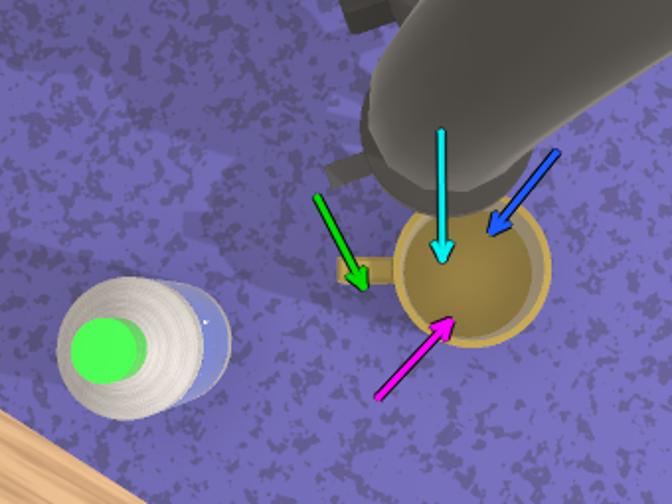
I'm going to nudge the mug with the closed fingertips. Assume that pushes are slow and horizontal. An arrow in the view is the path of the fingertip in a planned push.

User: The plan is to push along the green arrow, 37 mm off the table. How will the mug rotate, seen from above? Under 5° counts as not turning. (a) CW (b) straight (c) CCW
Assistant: c
